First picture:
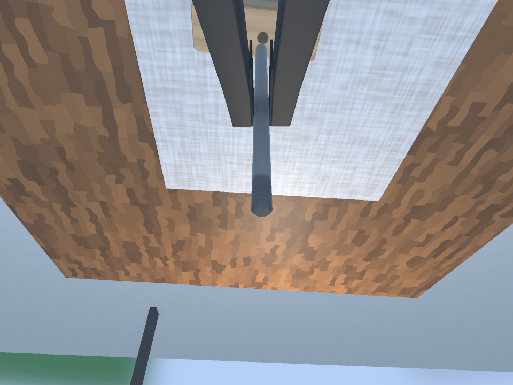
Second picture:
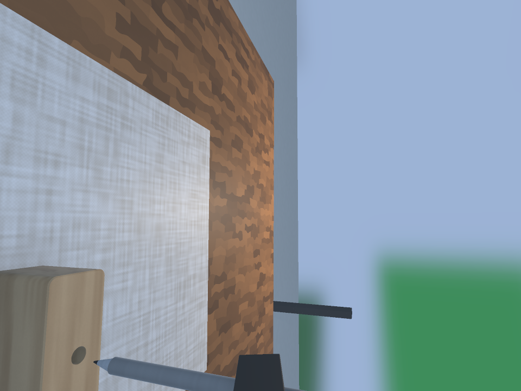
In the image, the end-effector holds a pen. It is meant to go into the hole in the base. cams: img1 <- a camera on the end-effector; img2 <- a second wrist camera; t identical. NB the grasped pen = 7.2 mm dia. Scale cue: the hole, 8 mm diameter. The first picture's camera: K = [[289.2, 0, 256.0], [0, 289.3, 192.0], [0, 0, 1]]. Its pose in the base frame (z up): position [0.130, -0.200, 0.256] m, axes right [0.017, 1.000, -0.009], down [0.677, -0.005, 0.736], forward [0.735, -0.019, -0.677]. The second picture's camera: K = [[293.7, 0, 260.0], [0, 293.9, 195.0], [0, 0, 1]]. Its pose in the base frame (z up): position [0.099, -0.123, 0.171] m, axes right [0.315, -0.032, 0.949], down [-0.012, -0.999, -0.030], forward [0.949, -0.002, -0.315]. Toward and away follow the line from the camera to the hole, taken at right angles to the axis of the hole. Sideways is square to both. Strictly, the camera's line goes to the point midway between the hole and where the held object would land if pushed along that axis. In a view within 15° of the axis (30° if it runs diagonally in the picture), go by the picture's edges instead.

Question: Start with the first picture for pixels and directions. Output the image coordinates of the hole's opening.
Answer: (262, 38)
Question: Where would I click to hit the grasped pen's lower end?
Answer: (261, 42)
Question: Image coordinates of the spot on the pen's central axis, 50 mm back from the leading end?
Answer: (261, 77)
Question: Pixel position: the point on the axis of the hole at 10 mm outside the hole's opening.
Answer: (262, 43)
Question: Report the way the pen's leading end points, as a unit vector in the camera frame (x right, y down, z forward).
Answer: [0.01, -0.74, 0.68]
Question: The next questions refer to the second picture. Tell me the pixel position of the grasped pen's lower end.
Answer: (94, 361)
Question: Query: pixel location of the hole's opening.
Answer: (78, 355)
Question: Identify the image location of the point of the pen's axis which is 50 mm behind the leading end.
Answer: (185, 379)
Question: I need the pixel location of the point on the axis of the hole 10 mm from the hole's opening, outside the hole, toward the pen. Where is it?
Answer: (94, 358)
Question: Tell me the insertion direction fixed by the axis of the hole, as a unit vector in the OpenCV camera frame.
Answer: [-0.95, 0.03, 0.32]
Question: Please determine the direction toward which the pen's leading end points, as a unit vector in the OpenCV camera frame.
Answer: [-0.95, 0.03, 0.32]
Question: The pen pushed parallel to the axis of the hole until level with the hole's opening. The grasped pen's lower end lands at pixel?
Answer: (77, 358)
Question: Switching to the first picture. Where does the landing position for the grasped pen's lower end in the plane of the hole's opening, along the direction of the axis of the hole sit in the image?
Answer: (261, 37)
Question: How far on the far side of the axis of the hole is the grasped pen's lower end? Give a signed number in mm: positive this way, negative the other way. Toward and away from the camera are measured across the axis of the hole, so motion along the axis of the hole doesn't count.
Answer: -0.6
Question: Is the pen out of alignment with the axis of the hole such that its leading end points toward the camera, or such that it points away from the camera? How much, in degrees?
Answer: 0 degrees
